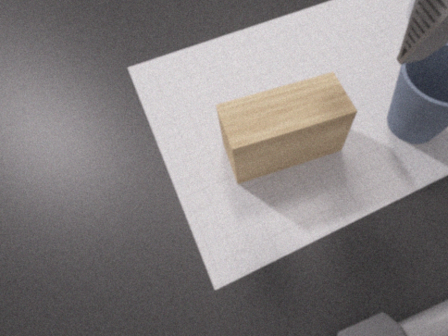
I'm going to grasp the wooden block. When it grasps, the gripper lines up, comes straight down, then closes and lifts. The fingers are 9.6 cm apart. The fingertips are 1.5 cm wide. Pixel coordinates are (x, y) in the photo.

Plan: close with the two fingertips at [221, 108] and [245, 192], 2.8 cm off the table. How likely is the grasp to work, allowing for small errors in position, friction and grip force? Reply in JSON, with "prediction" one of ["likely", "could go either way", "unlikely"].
{"prediction": "likely"}
